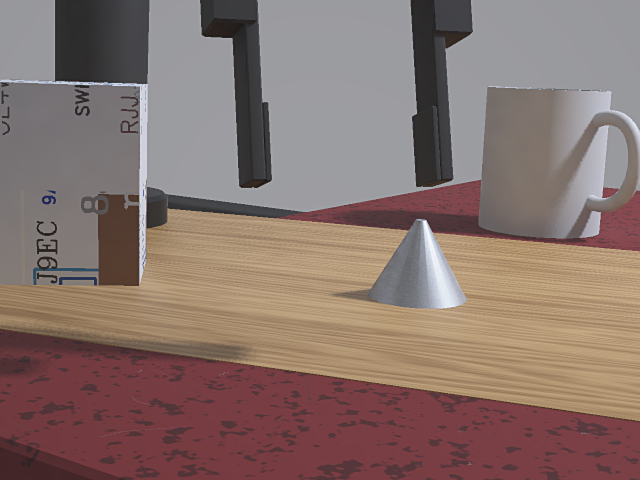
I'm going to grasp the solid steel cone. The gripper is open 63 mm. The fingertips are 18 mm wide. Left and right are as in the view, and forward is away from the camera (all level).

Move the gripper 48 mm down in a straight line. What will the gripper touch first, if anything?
Nothing
